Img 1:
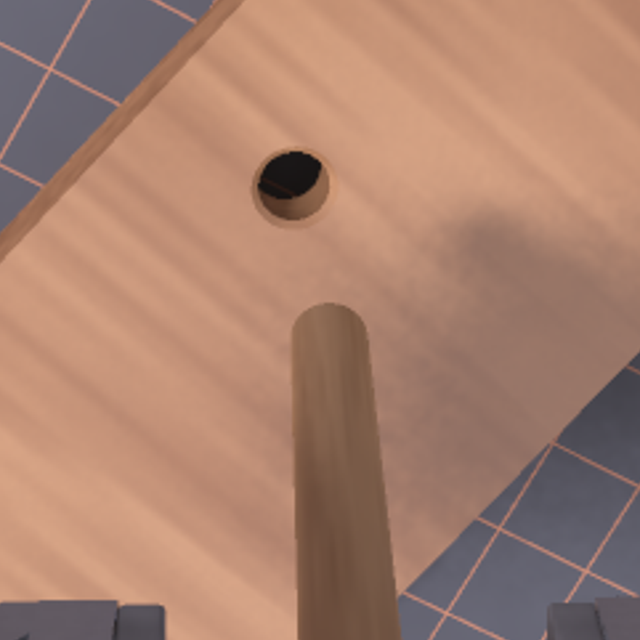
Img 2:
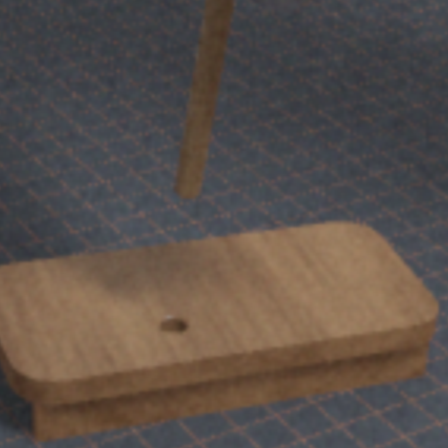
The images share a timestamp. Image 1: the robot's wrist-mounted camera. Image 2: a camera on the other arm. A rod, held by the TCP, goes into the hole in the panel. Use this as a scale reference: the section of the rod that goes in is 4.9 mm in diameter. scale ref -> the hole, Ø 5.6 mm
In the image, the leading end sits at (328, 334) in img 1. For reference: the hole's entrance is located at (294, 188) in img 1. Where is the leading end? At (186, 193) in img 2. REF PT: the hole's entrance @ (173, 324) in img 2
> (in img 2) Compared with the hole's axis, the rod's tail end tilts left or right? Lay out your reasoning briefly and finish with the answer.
Leading end at (186, 193)
30 mm back along its center line: (211, 49)
If it were straight, that would be at (194, 44)
The difference has a component of 17.4 px right
At about 5.67 px/mm, that's 17.4 / 5.67 = 3.1 mm
Its tail end leans asin(3.1 / 30) = 6° that way, so its leading end points left
Answer: Right
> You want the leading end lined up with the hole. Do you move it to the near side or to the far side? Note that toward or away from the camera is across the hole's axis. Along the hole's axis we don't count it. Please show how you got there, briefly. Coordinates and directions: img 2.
Img 2: leading end at (186, 193), hole at (173, 324)
Img 1: leading end at (328, 334), hole at (294, 188)
Let g be the gap along the axis, d the offset away from img 2's camera, and s the offset to the right in img 2
s ≈ 1.2 mm
In img 2 it looks 24.5 mm out along the axis: 0.84 g + 0.55 d = 24.5
In img 1 it looks 9.4 mm out along the axis: 0.35 g + 0.93 d + 0.1 s = 9.4
Solving: g = 30.0 mm, d = -1.3 mm
Answer: Far side
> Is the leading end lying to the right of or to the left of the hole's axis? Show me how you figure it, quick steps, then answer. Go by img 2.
Leading end at (186, 193), hole at (173, 324)
Gap along the axis ≈ 30.0 mm
Pushed straight in, it lands at (179, 327)
Its miss has a component of 6.0 px right
Scale that way ≈ 5.05 px/mm
Offset = 6.0 / 5.05 = 1.2 mm
Answer: Right
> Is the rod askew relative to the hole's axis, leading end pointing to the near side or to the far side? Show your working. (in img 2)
If it were straight, the rod would be seen about 62° from end-on
It's seen about 59° from end-on
Its tail end leans 62 - 59 = 3° to the near side, so its leading end points to the far side
Answer: Far side
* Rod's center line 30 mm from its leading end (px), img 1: (344, 569)
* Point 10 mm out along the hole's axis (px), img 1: (312, 233)
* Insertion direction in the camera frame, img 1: [-0.10, -0.23, 0.97]
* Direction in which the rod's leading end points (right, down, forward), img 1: [0.01, -0.23, 0.97]
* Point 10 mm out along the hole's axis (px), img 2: (175, 281)
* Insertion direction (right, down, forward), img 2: [-0.08, 0.83, 0.56]
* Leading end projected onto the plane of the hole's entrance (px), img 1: (274, 183)
